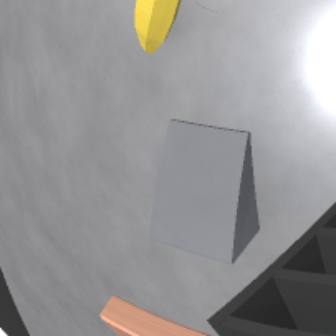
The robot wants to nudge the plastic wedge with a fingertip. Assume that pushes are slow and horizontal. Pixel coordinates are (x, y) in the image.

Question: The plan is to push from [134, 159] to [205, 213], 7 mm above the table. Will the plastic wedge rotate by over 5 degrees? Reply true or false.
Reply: true
